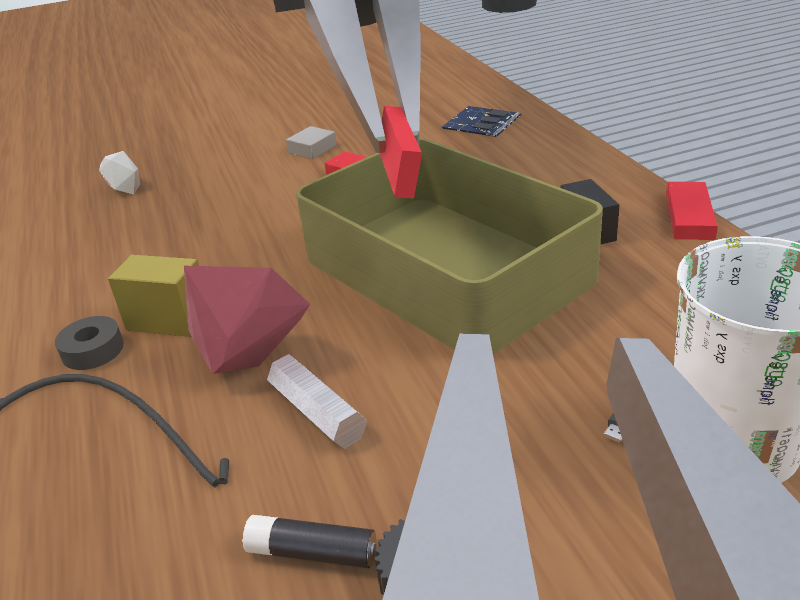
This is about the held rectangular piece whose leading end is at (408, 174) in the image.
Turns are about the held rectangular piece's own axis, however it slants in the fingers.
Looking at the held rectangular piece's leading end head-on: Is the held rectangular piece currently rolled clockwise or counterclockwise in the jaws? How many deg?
clockwise, 15.0°

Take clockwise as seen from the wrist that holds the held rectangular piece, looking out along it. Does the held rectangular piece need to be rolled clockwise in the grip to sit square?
yes

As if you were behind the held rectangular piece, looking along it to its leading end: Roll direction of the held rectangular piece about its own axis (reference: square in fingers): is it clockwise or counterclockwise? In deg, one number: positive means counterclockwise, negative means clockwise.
15.0

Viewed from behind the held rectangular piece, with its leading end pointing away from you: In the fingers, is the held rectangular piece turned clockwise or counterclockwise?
counterclockwise
